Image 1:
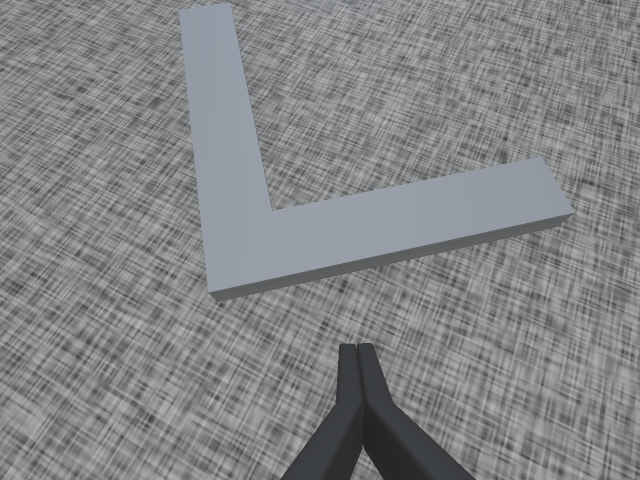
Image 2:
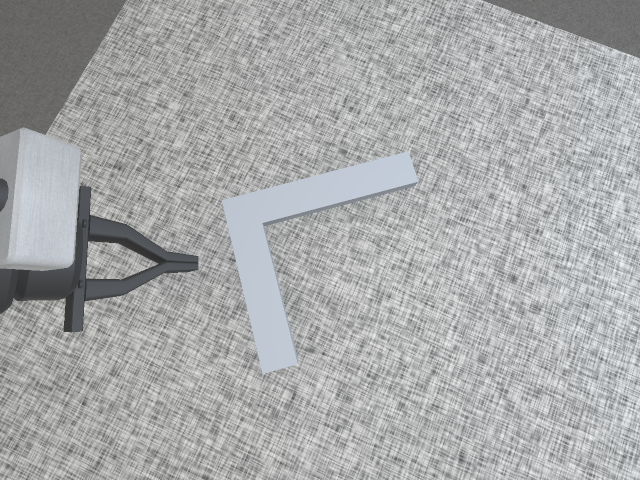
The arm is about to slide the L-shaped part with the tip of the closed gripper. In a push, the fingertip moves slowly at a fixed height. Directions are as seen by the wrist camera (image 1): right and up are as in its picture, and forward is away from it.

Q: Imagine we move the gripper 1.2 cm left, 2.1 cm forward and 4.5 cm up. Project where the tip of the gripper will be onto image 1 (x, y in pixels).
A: [317, 222]

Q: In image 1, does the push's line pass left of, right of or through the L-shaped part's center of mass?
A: Through it

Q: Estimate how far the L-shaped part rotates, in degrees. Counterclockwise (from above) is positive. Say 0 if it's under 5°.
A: 0
